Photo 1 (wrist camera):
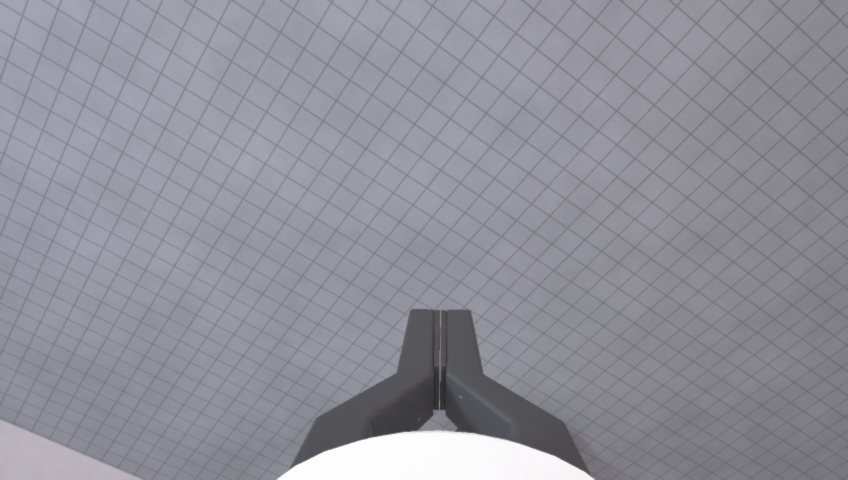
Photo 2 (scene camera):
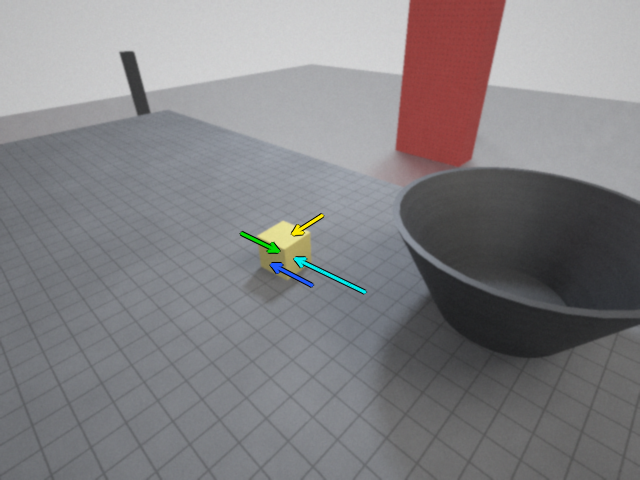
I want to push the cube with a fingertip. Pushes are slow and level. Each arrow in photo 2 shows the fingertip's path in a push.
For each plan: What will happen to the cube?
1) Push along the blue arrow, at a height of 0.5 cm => It slides, and turns clockwise by about 60° (seen from above).
